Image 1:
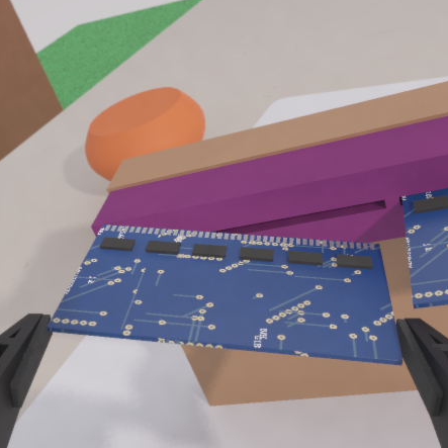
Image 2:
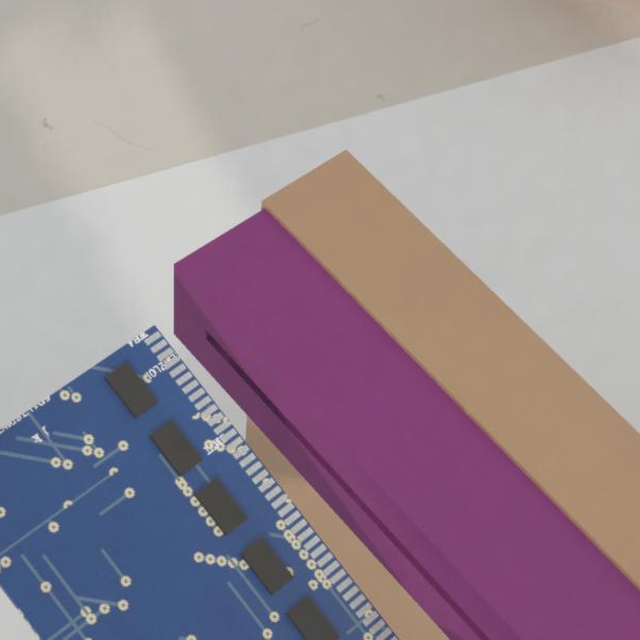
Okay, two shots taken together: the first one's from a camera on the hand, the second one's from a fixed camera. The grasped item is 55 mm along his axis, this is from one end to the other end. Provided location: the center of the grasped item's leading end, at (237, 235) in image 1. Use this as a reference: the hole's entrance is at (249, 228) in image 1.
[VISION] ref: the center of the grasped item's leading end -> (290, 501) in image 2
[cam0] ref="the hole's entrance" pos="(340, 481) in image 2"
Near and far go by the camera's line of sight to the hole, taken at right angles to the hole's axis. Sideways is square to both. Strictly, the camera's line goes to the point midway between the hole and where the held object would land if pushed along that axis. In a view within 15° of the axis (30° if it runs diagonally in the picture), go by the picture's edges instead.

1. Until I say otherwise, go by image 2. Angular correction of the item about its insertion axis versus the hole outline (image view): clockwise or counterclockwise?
counterclockwise
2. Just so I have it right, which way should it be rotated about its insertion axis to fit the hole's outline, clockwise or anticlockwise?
Anticlockwise
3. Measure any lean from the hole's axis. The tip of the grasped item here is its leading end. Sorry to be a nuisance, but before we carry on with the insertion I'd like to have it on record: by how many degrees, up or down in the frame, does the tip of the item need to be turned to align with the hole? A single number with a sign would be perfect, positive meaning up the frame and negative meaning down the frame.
-3°
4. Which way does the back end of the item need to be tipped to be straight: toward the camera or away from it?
The back end needs to be tipped away from the camera.
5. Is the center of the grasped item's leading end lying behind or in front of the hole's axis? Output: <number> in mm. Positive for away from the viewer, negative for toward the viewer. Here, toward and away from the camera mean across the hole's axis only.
-6.1
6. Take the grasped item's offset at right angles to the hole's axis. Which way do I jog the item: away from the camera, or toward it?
away
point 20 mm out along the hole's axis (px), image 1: (241, 265)
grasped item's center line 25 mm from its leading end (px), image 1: (229, 278)
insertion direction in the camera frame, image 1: [0.21, -0.61, 0.76]
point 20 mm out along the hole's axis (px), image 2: (262, 537)
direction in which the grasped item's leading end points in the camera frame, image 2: [0.70, -0.48, 0.52]
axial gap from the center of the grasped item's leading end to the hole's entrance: 13.3 mm
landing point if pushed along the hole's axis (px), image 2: (342, 464)
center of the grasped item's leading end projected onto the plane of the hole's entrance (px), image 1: (242, 212)
